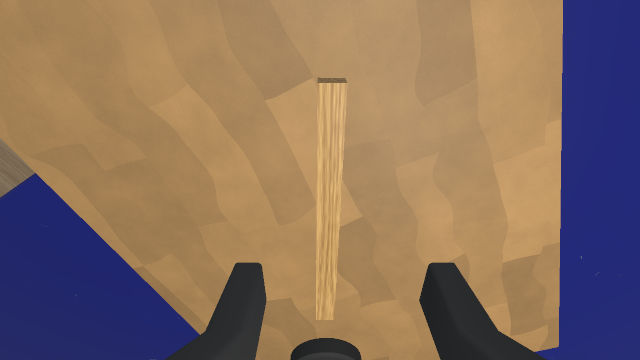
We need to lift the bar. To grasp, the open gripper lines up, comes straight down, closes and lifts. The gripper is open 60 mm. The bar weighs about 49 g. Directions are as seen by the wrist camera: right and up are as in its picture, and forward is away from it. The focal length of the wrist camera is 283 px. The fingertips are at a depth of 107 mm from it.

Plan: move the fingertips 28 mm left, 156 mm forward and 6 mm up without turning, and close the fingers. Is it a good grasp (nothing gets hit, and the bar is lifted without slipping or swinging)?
No

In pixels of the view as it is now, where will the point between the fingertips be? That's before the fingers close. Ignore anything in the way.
(300, 215)

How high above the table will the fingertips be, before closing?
-11 mm
